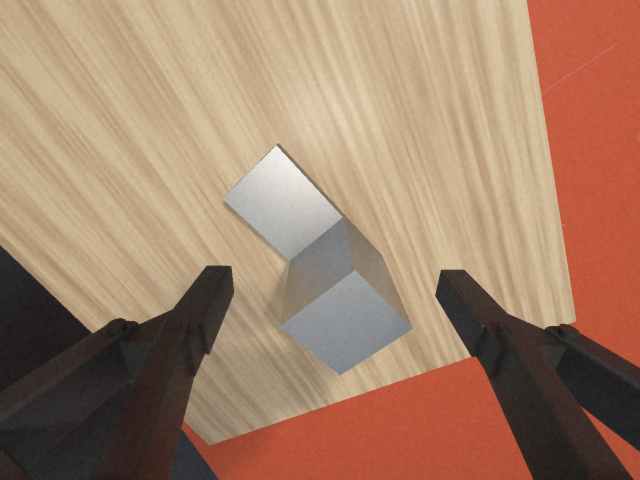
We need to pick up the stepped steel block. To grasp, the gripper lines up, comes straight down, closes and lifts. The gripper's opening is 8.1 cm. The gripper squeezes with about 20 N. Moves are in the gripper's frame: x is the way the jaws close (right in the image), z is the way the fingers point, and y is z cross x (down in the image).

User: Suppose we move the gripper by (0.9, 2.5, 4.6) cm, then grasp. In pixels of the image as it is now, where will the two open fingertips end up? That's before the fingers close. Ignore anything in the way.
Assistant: (273, 273) and (416, 276)

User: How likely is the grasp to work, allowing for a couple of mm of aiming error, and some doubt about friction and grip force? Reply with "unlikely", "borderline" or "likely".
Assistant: borderline

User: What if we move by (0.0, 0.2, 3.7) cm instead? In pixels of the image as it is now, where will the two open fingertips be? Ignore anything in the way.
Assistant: (251, 241) and (410, 245)

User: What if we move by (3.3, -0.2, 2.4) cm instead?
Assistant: (317, 249) and (490, 252)

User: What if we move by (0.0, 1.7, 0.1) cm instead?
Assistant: (237, 312) and (428, 314)

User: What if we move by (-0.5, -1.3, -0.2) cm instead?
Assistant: (214, 252) and (432, 256)

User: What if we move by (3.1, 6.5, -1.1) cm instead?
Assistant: (309, 414) and (486, 415)

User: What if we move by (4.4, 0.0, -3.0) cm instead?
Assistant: (353, 335) and (610, 338)

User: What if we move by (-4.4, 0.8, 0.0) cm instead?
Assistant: (123, 295) and (326, 298)
